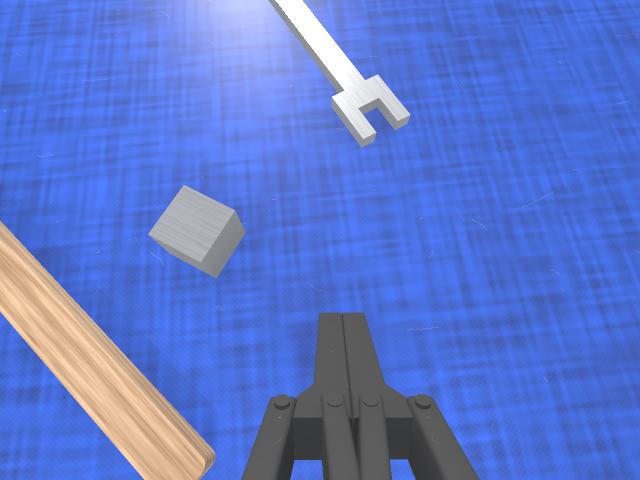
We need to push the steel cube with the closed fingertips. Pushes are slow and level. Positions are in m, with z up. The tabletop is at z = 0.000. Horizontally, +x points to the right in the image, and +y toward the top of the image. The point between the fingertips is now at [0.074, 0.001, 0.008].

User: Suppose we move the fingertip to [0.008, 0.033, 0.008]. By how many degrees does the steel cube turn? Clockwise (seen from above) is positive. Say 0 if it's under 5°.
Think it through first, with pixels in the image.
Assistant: The push goes from [341, 329] to [193, 257].
In the image, it goes mostly left.
The center of mass is at [200, 233]. Projected to the push's height, it's at [203, 237].
The push's line passes below the center of mass.
Pushing left, below the center of mass, turns it clockwise.
Answer: 52

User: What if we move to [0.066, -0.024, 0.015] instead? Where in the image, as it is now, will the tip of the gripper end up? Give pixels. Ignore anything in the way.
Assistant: [323, 392]

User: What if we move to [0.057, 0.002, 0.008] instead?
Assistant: [301, 326]

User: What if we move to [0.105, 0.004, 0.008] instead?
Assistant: [416, 322]
